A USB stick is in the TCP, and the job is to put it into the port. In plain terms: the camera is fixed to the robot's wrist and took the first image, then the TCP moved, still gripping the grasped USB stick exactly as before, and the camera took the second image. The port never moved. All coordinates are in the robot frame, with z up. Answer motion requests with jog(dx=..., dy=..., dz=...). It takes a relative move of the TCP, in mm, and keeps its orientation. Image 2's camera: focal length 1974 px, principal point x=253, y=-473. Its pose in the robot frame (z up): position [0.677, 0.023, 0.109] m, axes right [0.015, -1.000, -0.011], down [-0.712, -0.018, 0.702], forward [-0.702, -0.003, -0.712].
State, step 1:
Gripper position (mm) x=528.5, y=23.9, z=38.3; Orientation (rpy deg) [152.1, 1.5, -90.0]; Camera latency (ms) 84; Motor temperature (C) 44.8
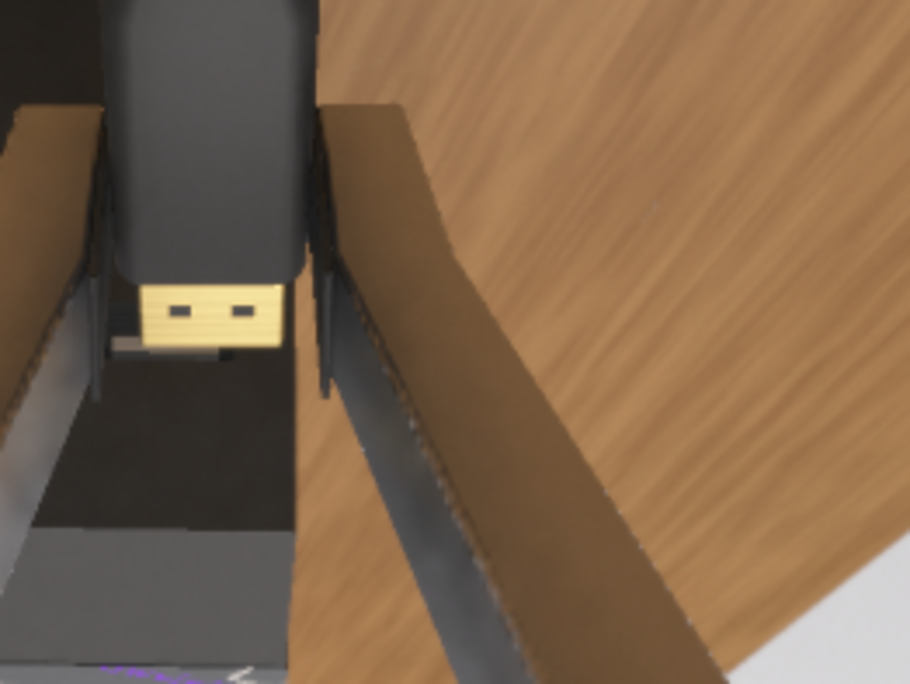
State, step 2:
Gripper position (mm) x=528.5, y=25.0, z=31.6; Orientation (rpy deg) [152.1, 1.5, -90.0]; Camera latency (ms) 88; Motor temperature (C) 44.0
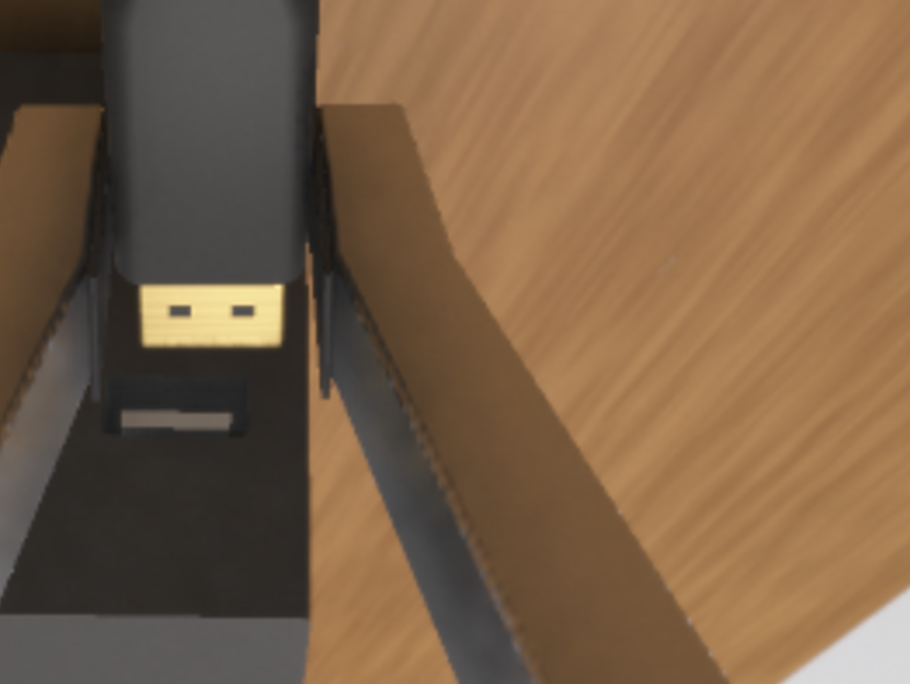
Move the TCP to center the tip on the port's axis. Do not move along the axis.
jog(dx=0.0, dy=3.1, dz=3.4)
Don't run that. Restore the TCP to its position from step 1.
jog(dx=0.0, dy=-1.1, dz=6.7)
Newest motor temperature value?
44.0 C
